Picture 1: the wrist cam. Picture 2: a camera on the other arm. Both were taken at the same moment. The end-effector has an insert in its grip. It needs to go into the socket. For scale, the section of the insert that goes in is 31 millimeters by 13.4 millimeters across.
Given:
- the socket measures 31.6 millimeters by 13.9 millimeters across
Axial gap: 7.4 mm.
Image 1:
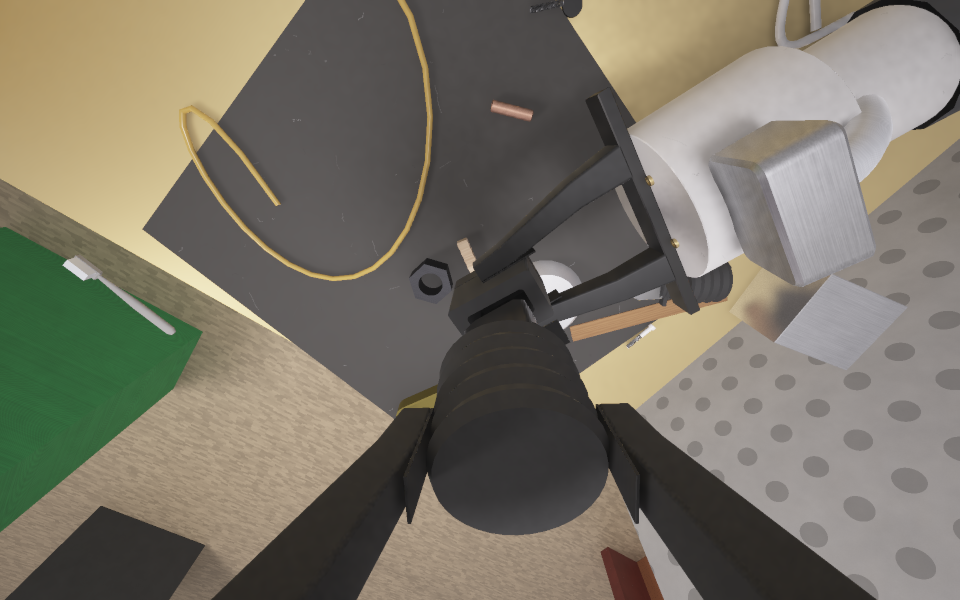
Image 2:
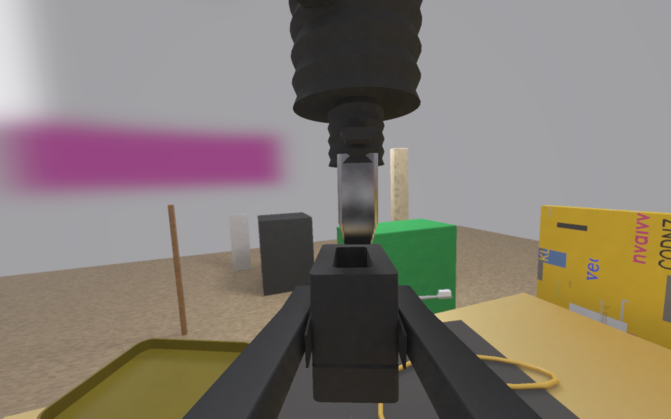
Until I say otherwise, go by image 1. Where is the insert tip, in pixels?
[498, 318]
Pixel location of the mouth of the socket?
[500, 314]
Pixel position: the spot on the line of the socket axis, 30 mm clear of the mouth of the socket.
[502, 347]
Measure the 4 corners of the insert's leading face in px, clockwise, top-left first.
[472, 321], [514, 298], [525, 314], [483, 337]
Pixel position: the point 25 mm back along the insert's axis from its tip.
[502, 345]
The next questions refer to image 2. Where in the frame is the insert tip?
[356, 237]
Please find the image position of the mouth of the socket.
[352, 255]
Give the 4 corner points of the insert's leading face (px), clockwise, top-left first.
[344, 231], [366, 231], [372, 244], [344, 244]
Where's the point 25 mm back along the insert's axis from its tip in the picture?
[356, 173]
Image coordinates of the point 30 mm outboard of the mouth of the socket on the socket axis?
[350, 179]
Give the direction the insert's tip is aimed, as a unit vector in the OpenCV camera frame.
[0.02, 0.99, 0.12]
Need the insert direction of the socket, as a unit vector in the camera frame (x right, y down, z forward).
[0.02, 1.00, 0.07]
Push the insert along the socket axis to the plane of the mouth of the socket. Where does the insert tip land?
[357, 255]
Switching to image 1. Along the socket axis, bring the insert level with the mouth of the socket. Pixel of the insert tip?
[498, 311]
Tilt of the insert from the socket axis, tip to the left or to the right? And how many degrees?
2° left
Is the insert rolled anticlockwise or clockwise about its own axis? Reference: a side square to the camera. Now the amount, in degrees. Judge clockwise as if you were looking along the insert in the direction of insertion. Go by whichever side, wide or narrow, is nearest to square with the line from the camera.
24° anticlockwise
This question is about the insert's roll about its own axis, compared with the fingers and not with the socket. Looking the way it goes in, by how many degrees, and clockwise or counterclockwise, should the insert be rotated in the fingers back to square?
It should be rotated 28° clockwise back to square.
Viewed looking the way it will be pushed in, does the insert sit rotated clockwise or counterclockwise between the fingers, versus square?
counterclockwise
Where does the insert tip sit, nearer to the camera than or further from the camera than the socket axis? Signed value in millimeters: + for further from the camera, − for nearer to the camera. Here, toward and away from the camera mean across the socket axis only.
-2
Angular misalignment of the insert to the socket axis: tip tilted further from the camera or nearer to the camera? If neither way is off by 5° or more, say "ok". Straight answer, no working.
ok
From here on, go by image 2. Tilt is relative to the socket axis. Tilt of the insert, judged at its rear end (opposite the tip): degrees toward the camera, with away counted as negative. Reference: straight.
3°
